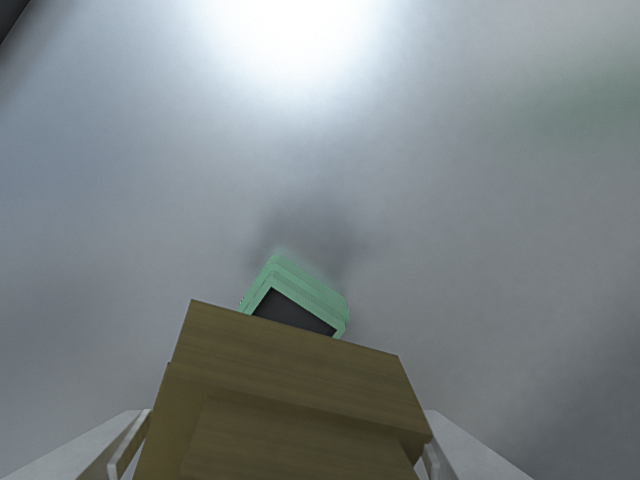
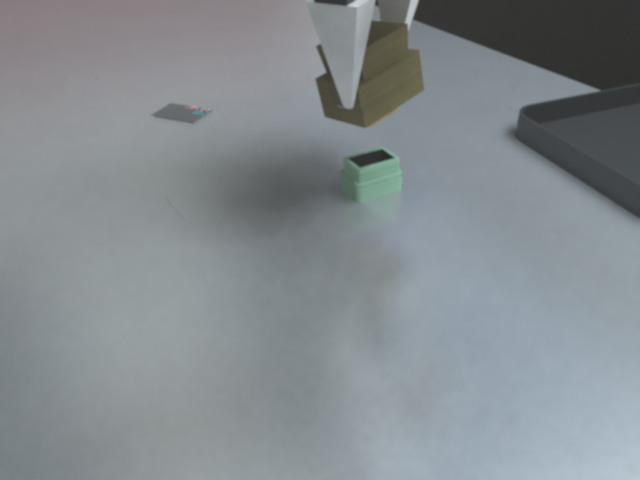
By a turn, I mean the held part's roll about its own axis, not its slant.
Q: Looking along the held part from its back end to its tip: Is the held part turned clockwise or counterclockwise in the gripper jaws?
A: Clockwise
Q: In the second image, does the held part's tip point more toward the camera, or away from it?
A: Away
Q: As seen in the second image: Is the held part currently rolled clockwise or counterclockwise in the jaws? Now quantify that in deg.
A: 22° clockwise
